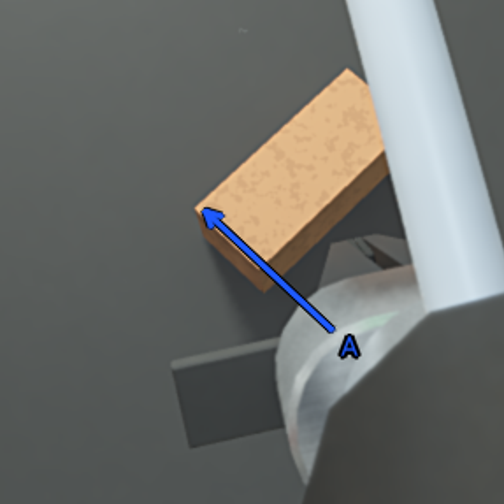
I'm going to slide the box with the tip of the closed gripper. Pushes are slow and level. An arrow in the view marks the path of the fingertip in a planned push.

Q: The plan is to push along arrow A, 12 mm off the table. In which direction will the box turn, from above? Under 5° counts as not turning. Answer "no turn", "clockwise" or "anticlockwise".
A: clockwise
